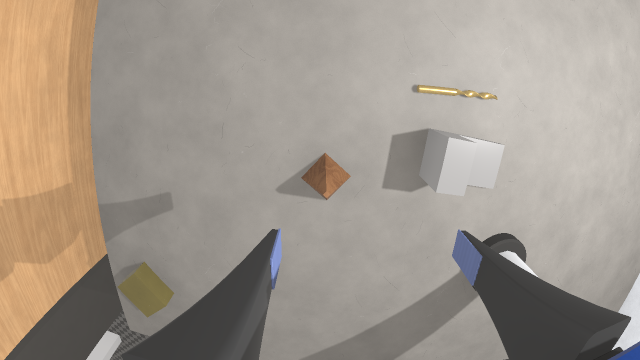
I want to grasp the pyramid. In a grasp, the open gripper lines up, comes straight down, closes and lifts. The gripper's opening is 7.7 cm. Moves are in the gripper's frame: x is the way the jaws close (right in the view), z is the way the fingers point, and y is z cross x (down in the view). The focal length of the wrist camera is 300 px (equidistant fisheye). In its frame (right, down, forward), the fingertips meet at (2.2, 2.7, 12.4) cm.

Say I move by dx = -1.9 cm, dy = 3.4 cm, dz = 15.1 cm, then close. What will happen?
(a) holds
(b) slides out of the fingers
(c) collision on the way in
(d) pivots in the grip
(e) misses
a
